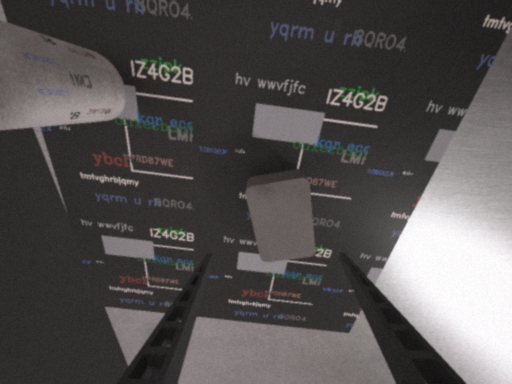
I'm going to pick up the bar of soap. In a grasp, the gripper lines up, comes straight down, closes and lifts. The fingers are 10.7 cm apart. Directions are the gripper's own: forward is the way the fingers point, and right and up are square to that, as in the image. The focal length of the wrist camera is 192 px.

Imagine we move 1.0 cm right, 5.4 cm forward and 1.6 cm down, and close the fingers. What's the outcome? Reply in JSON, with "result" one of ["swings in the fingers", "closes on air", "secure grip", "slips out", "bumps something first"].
{"result": "secure grip"}

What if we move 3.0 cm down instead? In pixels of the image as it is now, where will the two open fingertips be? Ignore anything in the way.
[216, 280] and [334, 281]

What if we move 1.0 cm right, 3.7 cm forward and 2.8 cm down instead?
[232, 251] and [331, 251]

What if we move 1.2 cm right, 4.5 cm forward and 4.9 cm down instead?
[236, 261] and [329, 261]
